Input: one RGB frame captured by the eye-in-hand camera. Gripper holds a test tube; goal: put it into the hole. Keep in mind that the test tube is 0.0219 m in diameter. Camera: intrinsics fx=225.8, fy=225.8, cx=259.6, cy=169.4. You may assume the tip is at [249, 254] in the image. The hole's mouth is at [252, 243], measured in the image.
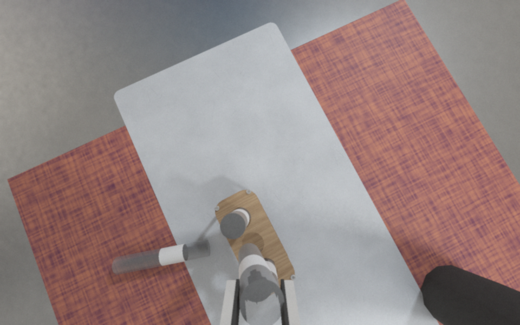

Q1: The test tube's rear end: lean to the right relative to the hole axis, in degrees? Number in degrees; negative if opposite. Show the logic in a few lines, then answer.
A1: Tip at [249, 254]
50 mm back along its center line: [252, 266]
If it were straight, that would be at [245, 269]
The difference has a component of 6.3 px to the right
At about 1.25 px/mm, that's 6.3 / 1.25 = 5.0 mm
Its rear end leans asin(5.0 / 50) = 6° that way, so its tip points to the left
Final answer: 6

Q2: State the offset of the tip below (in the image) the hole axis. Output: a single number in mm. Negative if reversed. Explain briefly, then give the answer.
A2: Tip at [249, 254], hole at [252, 243]
Gap along the axis ≈ 25.1 mm
Pushed straight in, it lands at [250, 248]
Its miss has a component of 4.7 px toward the bottom of the picture
Scale that way ≈ 0.91 px/mm
Offset = 4.7 / 0.91 = 5.2 mm
Final answer: 5.2

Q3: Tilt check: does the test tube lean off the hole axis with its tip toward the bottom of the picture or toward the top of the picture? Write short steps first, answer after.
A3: Tip at [249, 254]
50 mm back along its center line: [252, 266]
If it were straight, that would be at [245, 269]
The difference has a component of 3.5 px toward the top of the picture
At about 1.31 px/mm, that's 3.5 / 1.31 = 2.7 mm
Its rear end leans asin(2.7 / 50) = 3° that way, so its tip points toward the bottom of the picture
Final answer: down
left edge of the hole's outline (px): [241, 243]
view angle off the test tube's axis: 11°
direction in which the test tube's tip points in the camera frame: [-0.10, 0.17, 0.98]
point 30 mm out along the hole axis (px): [251, 249]
